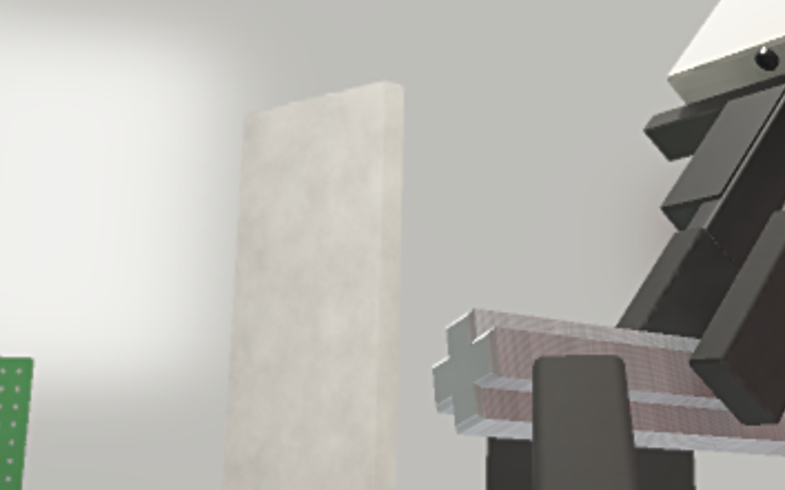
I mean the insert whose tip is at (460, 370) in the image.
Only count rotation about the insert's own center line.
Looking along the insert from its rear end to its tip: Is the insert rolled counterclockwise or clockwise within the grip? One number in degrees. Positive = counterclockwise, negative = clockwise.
-17
